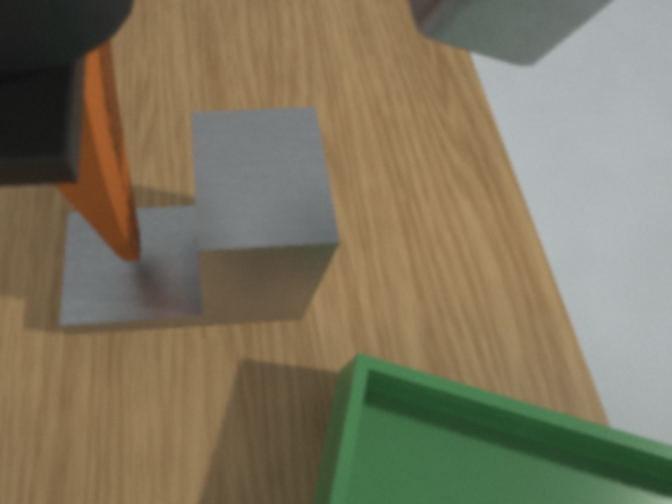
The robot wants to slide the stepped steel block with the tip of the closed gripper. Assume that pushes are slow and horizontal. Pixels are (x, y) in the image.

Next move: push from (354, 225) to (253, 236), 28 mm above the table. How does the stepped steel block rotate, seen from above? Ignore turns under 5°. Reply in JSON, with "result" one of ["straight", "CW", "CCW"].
{"result": "straight"}

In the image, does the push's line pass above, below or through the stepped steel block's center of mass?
Through it

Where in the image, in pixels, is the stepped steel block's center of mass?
(227, 237)

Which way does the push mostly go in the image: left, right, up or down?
left
